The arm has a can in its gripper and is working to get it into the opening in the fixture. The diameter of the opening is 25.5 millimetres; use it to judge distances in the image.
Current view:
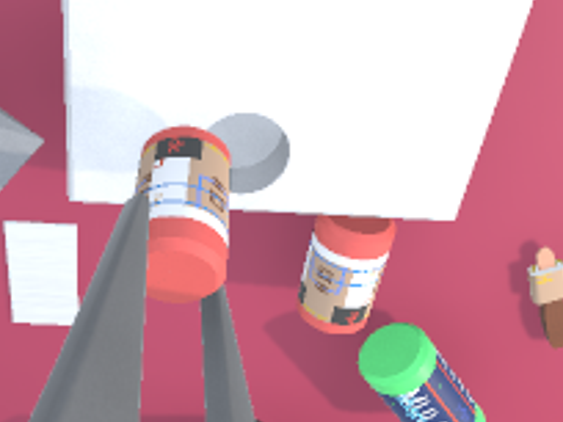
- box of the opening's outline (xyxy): [196, 112, 289, 193]
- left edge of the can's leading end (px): (149, 156)
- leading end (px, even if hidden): (186, 155)
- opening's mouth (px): (243, 154)
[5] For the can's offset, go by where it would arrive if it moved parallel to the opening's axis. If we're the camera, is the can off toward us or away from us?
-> toward us
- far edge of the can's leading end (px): (191, 181)
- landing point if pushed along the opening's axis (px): (185, 142)
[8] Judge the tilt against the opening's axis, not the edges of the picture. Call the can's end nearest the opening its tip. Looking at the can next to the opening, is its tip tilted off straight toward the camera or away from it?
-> Its tip is tilted off toward the camera.
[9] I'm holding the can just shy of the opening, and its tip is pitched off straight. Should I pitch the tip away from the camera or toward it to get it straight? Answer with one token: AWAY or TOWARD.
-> AWAY
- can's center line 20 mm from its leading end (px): (180, 211)
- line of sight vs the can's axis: 43.0°
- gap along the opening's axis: 7.1 mm
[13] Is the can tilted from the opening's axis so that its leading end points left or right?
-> right
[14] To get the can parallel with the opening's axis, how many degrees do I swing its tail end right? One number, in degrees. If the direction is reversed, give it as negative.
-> 6.4
